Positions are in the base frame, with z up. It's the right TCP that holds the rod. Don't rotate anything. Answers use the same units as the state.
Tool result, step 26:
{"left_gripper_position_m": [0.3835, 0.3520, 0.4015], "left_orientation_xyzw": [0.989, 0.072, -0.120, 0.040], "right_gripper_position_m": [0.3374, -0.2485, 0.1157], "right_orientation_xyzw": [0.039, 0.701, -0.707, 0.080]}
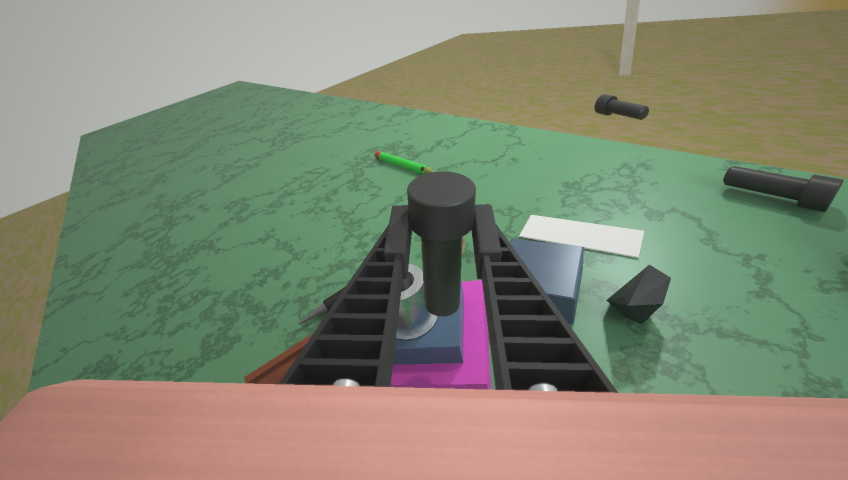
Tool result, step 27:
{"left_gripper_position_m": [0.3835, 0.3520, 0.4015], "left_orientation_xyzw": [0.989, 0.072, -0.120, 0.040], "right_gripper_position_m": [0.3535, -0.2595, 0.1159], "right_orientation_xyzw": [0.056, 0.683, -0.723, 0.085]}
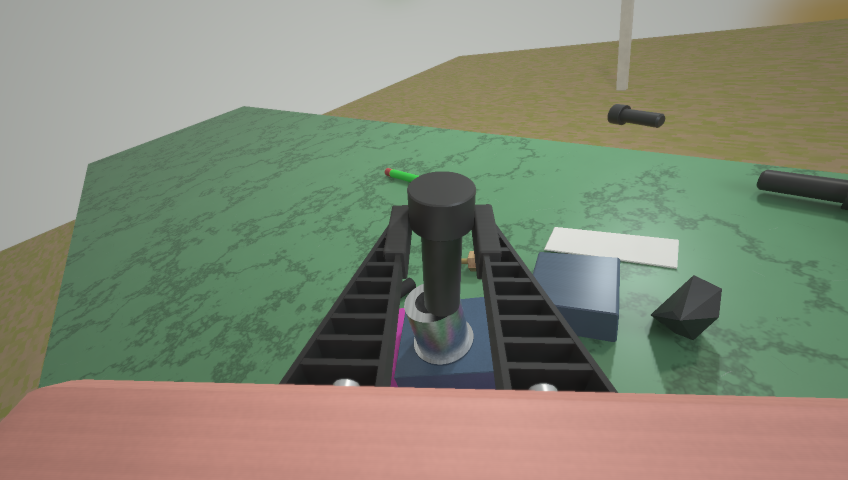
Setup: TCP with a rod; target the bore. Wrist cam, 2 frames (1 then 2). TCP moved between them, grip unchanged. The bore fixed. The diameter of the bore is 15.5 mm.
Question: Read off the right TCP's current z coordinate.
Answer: 0.1159 m
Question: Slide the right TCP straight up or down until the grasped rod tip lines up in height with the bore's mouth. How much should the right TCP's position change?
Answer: [0.0000, 0.0000, -0.0013]
